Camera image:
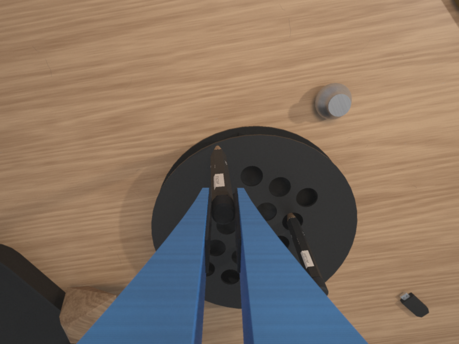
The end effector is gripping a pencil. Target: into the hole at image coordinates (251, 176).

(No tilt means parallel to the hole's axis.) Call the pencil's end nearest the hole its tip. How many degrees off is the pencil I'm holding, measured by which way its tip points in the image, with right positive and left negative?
-2°

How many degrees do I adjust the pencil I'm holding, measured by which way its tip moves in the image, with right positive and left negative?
2°

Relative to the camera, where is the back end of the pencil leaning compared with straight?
Toward the camera

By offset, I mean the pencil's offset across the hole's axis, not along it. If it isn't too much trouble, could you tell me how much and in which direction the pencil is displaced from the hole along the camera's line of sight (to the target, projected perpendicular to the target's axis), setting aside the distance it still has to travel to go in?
29.7 mm toward the camera

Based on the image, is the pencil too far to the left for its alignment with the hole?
Yes

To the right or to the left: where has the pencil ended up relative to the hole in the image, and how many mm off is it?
To the left, 23.0 mm

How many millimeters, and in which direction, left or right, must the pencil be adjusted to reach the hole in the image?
23.0 mm, right
